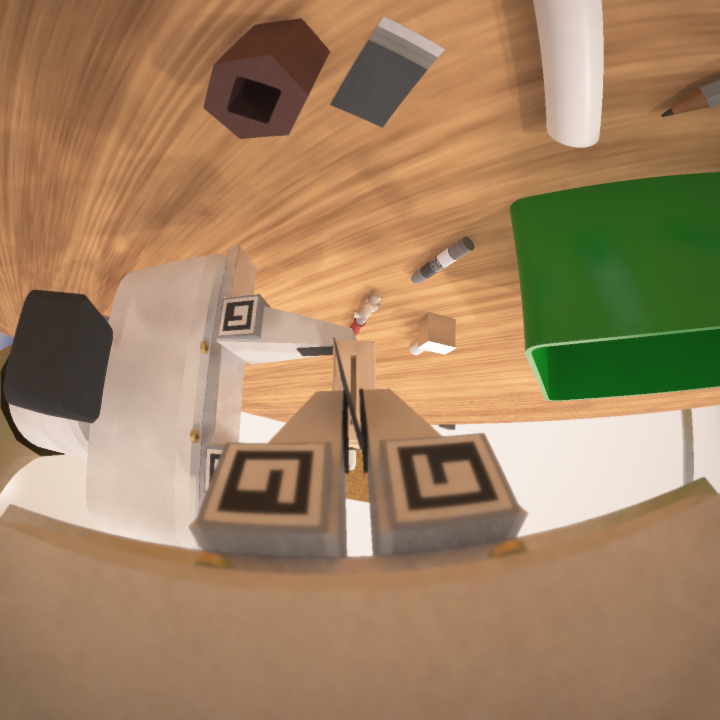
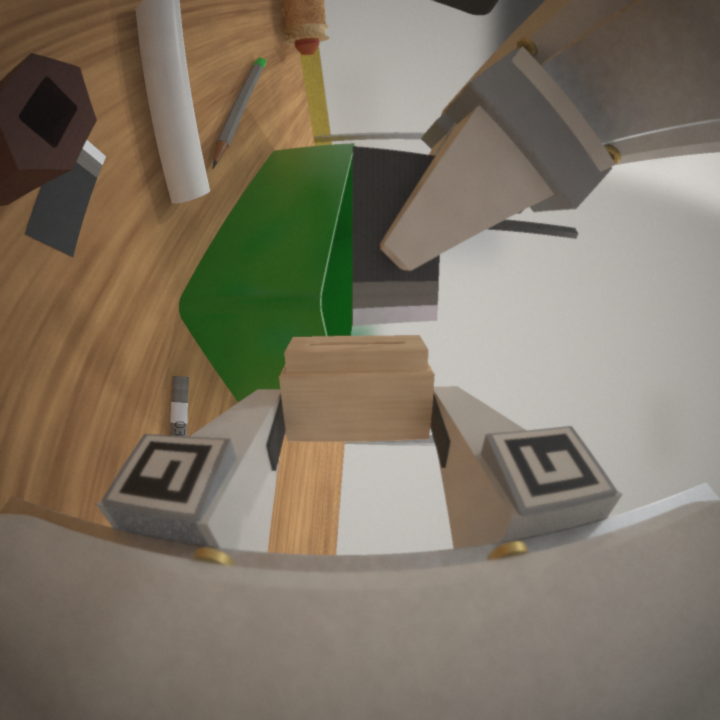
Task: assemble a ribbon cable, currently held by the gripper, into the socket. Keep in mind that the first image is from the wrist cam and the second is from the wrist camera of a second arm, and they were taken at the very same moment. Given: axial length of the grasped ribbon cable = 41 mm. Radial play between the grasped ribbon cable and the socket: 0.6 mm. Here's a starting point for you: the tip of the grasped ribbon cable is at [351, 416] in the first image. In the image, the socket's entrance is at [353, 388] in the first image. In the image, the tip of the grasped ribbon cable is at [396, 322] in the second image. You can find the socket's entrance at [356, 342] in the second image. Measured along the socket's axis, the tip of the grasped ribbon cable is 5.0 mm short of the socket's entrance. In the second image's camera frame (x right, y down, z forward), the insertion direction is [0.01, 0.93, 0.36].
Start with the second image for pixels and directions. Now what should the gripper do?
Twist the ribbon cable 16 deg clockwise, as seen from its tail end. Shift the ribbon cable 9.8 mm left. Then push it straight in.
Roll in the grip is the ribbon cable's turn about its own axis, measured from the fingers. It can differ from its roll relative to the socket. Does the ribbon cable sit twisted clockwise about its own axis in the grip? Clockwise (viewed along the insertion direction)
No
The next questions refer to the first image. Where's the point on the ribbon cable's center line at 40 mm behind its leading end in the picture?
[348, 391]
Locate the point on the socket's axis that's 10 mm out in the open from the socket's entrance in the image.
[352, 381]
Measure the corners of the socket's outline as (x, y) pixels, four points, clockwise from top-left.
[351, 354], [356, 354], [355, 424], [350, 424]
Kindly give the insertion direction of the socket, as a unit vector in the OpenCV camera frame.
[0.02, 0.30, 0.95]
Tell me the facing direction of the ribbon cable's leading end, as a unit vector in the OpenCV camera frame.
[-0.01, 0.28, 0.96]
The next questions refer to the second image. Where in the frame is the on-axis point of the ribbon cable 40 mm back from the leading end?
[399, 155]
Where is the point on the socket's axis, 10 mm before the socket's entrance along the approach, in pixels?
[355, 302]
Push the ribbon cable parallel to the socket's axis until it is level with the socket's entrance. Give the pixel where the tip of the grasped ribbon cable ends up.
[396, 342]
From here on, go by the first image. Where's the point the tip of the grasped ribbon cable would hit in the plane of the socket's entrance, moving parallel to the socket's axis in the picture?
[351, 418]
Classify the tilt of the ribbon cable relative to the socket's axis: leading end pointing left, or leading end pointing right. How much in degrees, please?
Left, 2 deg
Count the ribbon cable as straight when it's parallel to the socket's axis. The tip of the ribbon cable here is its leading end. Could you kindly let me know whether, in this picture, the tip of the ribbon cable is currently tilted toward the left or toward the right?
The tip is tilted toward the left.
